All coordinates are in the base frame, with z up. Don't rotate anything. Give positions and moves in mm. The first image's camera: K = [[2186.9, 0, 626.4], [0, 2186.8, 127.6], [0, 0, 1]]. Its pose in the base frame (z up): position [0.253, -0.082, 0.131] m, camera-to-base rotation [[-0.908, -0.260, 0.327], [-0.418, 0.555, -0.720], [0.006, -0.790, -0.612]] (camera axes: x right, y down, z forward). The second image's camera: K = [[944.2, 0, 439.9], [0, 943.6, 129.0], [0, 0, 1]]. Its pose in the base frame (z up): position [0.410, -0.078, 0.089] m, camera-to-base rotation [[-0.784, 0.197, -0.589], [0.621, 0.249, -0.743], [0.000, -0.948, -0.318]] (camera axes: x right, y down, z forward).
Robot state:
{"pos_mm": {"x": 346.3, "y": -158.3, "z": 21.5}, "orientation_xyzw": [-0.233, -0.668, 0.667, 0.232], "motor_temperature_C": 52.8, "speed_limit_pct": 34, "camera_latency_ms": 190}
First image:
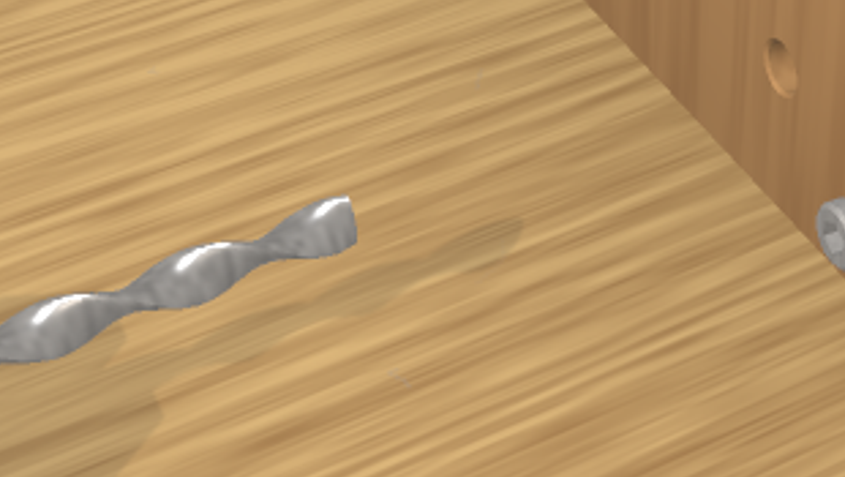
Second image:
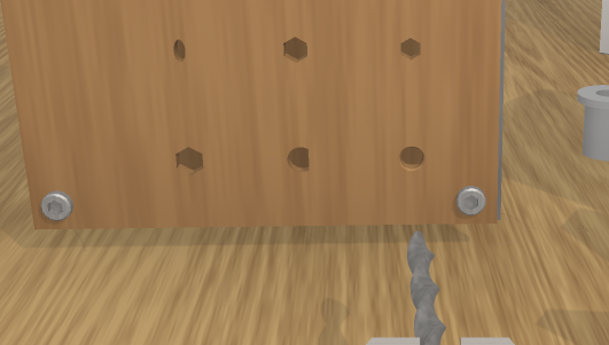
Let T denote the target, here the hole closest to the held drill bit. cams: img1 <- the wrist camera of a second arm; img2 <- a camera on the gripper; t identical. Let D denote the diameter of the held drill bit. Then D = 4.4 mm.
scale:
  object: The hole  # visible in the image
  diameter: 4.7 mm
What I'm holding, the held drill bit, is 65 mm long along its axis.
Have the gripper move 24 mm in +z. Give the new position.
{"x": 346.3, "y": -158.3, "z": 45.5}
